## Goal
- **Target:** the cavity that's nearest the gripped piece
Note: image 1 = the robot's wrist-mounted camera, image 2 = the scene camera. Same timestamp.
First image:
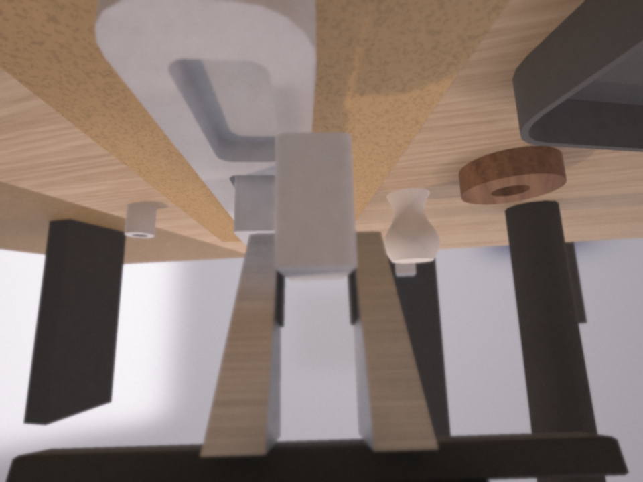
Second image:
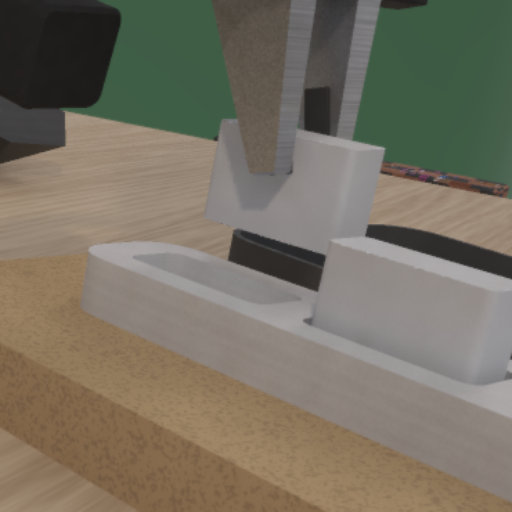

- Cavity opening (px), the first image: (237, 124)
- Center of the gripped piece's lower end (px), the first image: (314, 172)
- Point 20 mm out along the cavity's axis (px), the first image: (235, 203)
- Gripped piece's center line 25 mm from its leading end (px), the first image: (316, 272)
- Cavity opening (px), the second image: (214, 276)
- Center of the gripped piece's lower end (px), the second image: (279, 234)
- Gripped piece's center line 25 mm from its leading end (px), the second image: (300, 136)
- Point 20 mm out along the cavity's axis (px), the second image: (228, 198)
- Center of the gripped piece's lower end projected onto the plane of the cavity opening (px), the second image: (271, 275)
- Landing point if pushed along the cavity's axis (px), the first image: (313, 132)

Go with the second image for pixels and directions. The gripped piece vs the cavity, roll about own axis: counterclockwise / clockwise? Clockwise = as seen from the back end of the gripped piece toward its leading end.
Counterclockwise

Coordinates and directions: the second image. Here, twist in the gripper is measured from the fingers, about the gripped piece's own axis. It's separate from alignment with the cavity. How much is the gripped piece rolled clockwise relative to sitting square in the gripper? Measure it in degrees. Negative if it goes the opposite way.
0

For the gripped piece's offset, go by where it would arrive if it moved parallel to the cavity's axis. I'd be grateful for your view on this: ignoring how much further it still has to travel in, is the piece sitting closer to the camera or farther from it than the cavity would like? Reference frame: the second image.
farther

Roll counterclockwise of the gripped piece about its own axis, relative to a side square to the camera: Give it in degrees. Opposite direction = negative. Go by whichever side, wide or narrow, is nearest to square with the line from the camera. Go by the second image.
-33

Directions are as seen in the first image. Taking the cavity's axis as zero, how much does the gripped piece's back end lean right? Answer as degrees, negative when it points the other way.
0
